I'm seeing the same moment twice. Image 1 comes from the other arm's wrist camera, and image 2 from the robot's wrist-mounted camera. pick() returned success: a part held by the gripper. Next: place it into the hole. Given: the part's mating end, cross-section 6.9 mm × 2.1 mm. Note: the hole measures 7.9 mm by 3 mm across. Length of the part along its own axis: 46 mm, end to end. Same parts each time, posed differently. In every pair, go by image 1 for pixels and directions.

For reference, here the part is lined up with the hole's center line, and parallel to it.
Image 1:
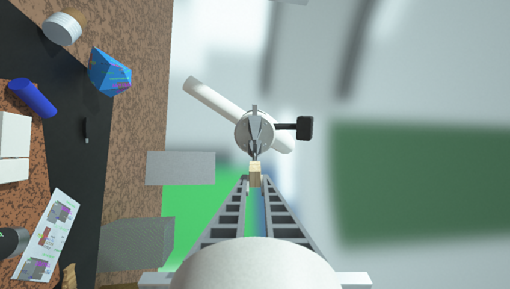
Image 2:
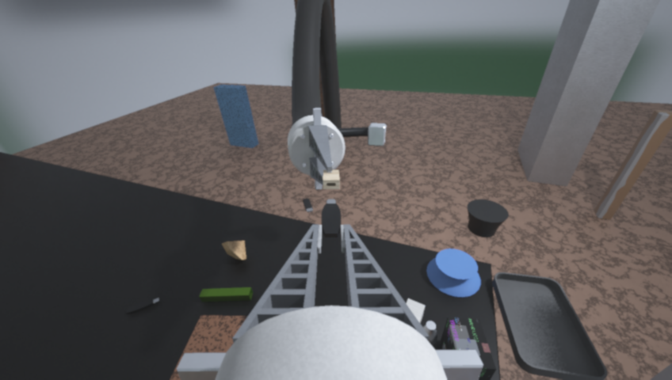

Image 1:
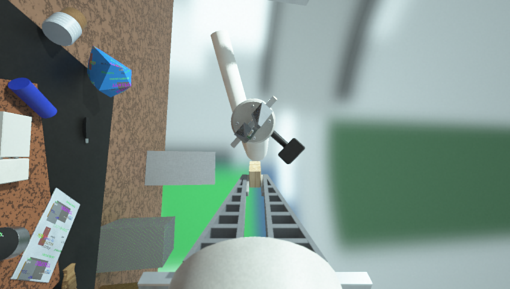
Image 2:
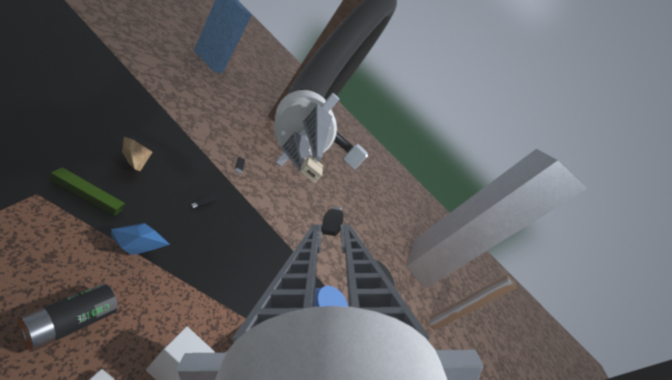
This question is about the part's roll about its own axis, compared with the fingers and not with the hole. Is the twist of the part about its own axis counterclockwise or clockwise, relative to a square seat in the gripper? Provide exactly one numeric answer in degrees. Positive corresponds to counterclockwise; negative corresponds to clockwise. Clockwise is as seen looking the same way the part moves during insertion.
-7
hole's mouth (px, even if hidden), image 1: (255, 168)
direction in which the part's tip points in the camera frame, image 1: [-0.04, 0.04, -1.00]
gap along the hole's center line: 12 mm

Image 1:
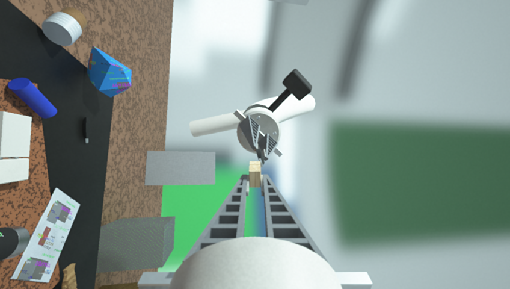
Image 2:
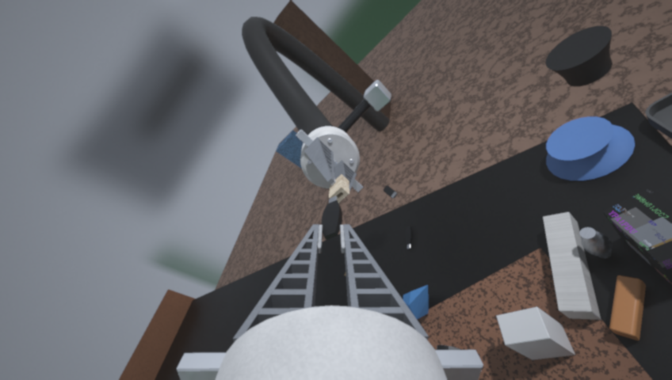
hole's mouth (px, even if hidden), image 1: (255, 168)
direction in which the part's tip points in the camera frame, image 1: [0.00, 0.23, -0.97]
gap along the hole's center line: 11 mm

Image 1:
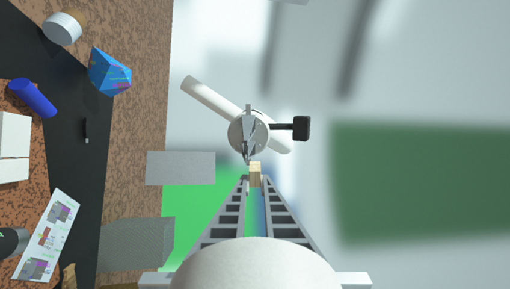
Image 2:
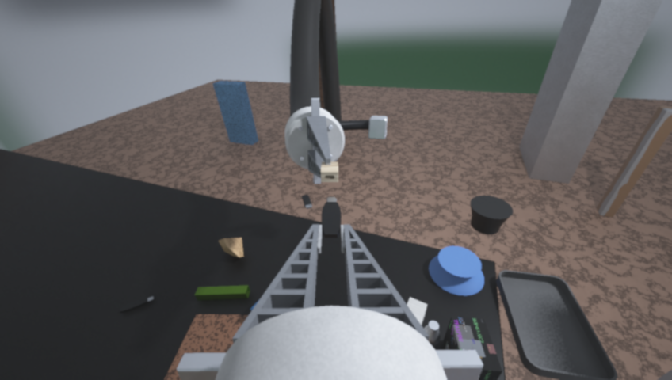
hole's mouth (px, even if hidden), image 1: (255, 168)
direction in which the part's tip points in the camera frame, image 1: [0.04, 0.23, -0.97]
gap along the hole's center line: 19 mm

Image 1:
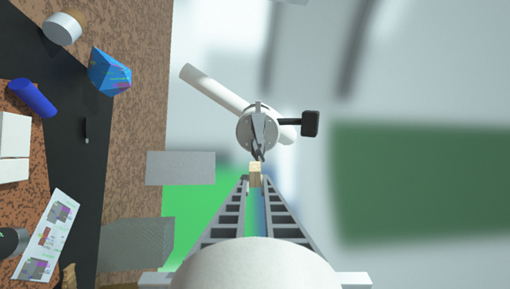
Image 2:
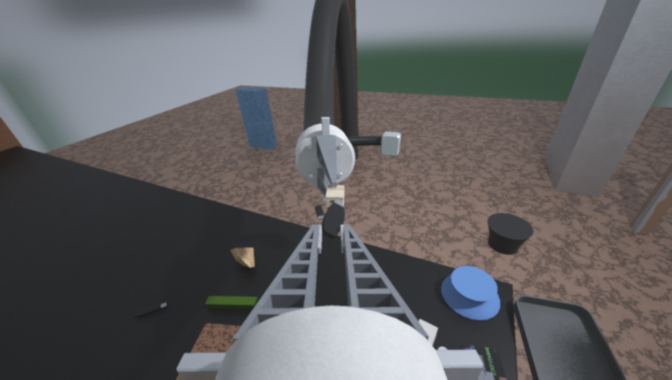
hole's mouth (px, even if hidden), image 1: (255, 168)
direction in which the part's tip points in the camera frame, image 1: [-0.01, 0.15, -0.99]
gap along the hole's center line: 9 mm
